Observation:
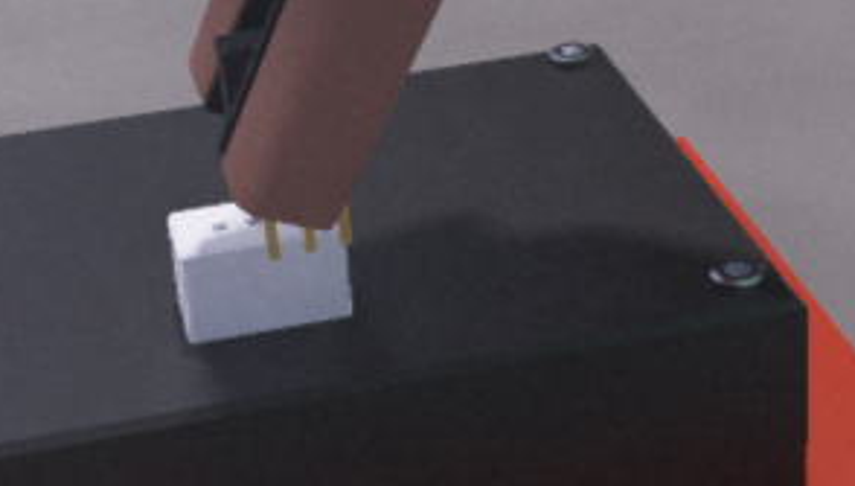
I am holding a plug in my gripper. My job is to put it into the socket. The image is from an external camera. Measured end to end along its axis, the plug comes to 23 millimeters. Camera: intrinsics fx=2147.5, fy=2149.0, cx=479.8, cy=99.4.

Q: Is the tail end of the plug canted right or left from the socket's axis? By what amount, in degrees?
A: 2° left
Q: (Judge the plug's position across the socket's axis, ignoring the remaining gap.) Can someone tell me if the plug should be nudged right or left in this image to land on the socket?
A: It should be nudged left.
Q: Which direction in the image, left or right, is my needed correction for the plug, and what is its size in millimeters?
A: Left, 5.1 mm
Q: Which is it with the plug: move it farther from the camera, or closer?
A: Move it farther from the camera, 11.3 mm.
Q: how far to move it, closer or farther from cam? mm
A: farther, 11.3 mm
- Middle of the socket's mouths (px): (255, 220)
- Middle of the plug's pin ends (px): (310, 249)
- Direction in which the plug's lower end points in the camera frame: [0.09, 0.90, 0.43]
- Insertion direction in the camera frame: [0.06, 0.91, 0.42]
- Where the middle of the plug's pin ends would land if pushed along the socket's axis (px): (312, 268)
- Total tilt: 2°
